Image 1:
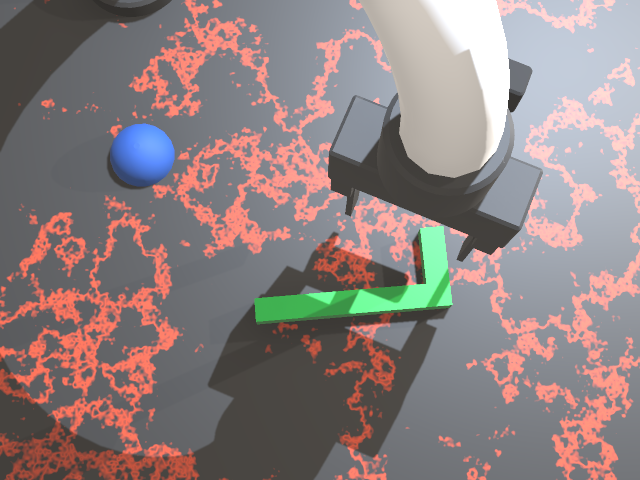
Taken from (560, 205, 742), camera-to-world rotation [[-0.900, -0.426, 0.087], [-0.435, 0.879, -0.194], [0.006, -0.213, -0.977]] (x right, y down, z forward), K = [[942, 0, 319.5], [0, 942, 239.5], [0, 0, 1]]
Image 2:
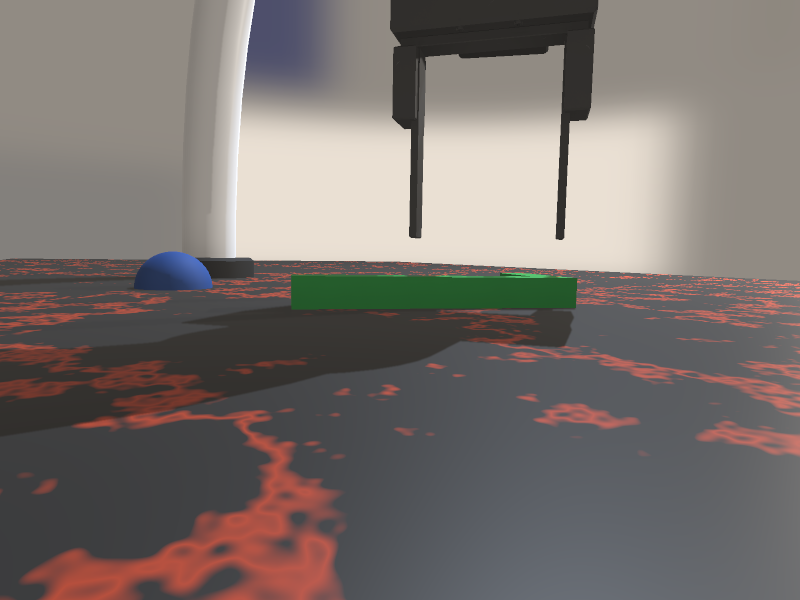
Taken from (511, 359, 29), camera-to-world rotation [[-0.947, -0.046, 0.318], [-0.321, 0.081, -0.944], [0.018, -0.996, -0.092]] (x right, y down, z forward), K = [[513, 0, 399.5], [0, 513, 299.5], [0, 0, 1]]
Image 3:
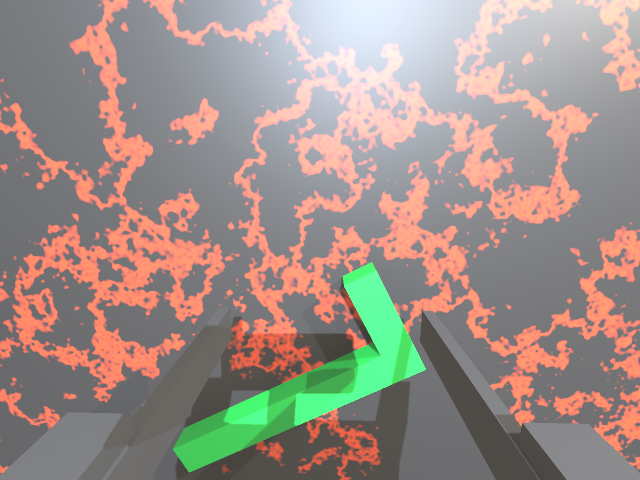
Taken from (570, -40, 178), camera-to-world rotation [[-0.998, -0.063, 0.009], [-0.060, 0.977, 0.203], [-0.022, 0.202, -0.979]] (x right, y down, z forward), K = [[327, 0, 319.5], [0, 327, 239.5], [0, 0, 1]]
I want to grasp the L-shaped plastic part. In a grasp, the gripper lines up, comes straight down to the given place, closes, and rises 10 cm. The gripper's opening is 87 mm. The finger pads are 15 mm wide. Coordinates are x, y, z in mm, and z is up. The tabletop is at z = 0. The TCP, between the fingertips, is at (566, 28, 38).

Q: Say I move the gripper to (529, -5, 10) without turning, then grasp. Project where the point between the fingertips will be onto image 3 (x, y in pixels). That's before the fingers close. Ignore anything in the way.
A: (399, 244)

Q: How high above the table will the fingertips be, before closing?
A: 10 mm

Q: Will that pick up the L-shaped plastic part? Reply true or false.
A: false

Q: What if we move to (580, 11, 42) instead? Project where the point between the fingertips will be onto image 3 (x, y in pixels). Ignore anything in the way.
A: (297, 290)

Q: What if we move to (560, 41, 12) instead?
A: (335, 323)

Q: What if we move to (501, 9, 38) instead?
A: (473, 294)

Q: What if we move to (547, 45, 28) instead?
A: (361, 348)

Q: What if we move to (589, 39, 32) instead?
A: (277, 335)
